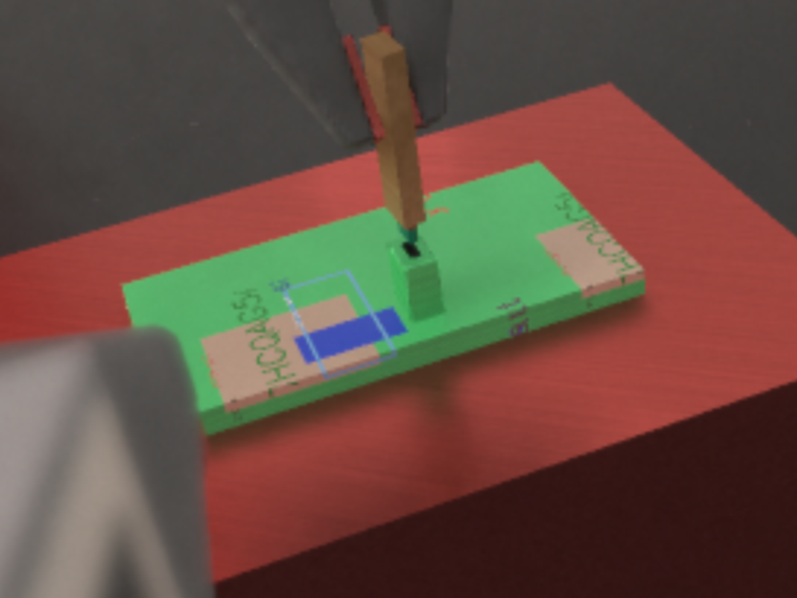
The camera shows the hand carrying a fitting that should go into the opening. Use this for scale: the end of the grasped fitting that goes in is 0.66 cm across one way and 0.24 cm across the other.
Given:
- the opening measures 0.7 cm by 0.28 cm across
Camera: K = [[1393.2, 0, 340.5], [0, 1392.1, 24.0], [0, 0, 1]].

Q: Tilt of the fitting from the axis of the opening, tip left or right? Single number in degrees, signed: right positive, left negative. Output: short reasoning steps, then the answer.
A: Tip at (408, 235)
30 mm back along its center line: (392, 117)
If it were straight, that would be at (389, 111)
The difference has a component of 2.3 px right
At about 4.9 px/mm, that's 2.3 / 4.9 = 0.5 mm
Its back end leans asin(0.5 / 30) = 1° that way, so its tip points left
Final answer: -1

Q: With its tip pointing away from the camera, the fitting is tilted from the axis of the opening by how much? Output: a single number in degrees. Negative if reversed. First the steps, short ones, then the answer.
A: If it were straight, the fitting would be seen about 57° from end-on
It's seen about 53° from end-on
Its back end leans 57 - 53 = 4° towards the camera, so its tip points away from the camera
Final answer: 4

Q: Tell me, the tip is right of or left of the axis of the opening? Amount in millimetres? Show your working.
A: Tip at (408, 235), opening at (411, 249)
Gap along the axis ≈ 1.9 mm
Pushed straight in, it lands at (409, 242)
Its miss has a component of 0.5 px left
Scale that way ≈ 4.7 px/mm
Offset = 0.5 / 4.7 = 0.1 mm
Final answer: Left, 0.1 mm

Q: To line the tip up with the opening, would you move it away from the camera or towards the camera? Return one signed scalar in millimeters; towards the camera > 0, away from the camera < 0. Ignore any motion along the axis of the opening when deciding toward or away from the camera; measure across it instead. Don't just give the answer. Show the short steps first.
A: Tip at (408, 235), opening at (411, 249)
Gap along the axis ≈ 1.9 mm
Pushed straight in, it lands at (409, 242)
Its miss has a component of 7.2 px away from the camera
Scale that way ≈ 2.59 px/mm
Offset = 7.2 / 2.59 = 2.8 mm
Final answer: 2.8

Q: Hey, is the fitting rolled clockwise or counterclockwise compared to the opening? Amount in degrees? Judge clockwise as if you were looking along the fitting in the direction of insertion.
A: Can't tell exactly from this view: probably between 21° clockwise and 19° counterclockwise. A closer look or another angle would help.

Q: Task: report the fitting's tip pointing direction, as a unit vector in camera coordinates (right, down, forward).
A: [0.13, 0.87, 0.47]
